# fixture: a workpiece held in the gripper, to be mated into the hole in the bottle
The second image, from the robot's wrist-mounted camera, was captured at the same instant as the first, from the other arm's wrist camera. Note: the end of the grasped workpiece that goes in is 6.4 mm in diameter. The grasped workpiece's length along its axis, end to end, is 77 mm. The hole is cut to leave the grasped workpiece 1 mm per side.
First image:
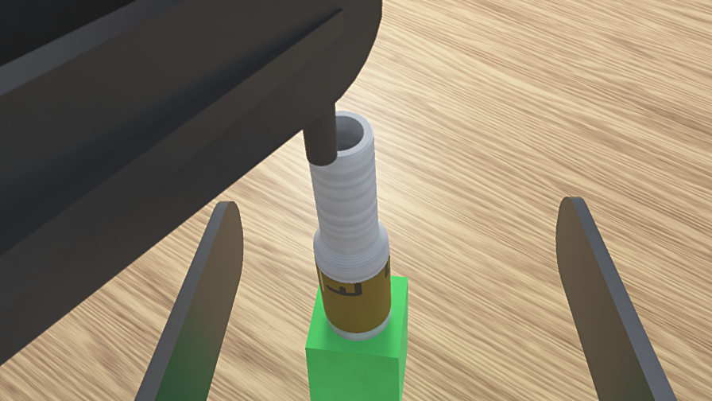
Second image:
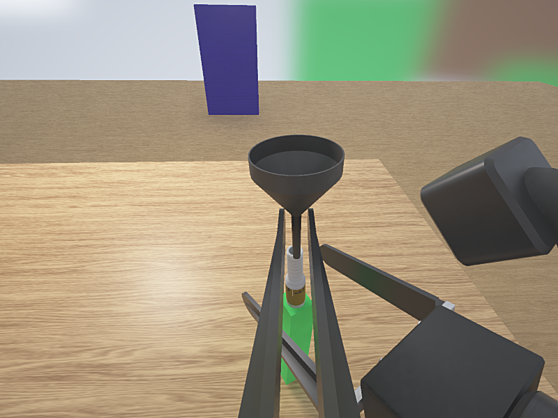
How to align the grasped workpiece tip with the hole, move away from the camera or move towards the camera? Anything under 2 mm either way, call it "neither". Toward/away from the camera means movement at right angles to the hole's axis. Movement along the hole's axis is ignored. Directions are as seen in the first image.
away
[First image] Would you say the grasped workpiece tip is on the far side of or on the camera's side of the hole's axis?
camera's side
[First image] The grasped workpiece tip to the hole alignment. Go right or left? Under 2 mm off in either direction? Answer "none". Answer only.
right
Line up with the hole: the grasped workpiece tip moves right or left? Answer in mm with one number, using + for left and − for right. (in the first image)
-3
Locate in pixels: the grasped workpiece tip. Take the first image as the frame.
(321, 154)
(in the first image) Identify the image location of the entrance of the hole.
(338, 133)
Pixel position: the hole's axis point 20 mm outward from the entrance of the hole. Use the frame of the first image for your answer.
(328, 35)
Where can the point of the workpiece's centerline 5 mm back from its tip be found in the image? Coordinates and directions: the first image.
(319, 132)
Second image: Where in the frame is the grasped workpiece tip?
(296, 256)
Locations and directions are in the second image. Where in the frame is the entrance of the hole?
(294, 250)
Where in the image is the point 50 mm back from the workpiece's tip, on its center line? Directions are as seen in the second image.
(296, 195)
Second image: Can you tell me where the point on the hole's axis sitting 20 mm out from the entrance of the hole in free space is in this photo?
(294, 229)
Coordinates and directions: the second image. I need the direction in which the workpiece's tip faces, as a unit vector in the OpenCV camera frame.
[0.04, 0.81, 0.59]
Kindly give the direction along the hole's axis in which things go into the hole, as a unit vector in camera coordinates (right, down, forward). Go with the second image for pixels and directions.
[0.05, 0.78, 0.62]
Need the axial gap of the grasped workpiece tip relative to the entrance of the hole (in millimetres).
0 mm
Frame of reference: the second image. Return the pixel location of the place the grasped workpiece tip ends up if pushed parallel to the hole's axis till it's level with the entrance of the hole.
(296, 256)
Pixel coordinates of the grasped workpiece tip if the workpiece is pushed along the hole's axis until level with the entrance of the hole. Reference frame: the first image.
(322, 156)
